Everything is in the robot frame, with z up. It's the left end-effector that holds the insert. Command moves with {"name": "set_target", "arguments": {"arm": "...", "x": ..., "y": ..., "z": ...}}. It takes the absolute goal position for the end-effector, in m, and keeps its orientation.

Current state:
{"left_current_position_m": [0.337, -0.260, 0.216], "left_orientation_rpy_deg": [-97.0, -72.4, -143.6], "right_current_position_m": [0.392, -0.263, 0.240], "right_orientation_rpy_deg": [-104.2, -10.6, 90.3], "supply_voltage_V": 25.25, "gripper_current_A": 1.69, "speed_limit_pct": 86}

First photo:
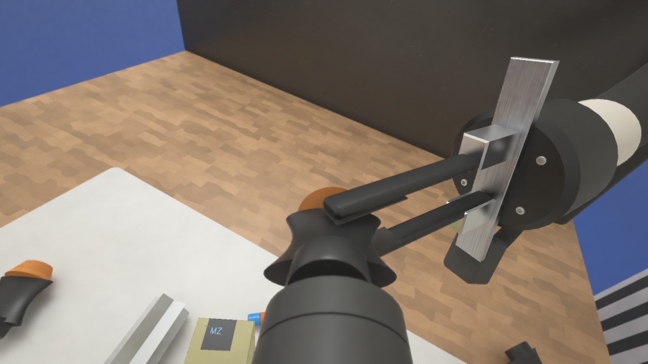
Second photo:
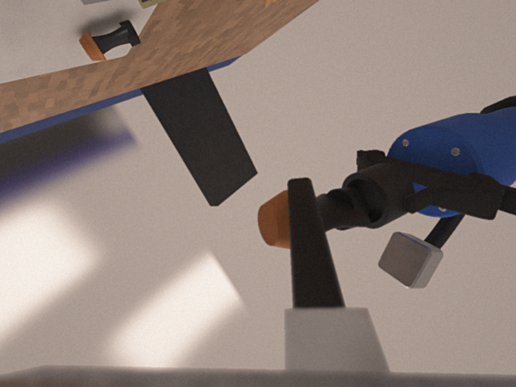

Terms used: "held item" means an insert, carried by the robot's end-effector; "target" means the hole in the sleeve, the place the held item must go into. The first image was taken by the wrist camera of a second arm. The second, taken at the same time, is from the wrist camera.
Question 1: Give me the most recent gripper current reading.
1.69 A
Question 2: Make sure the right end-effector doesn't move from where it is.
{"name": "set_target", "arguments": {"arm": "right", "x": 0.392, "y": -0.263, "z": 0.240}}
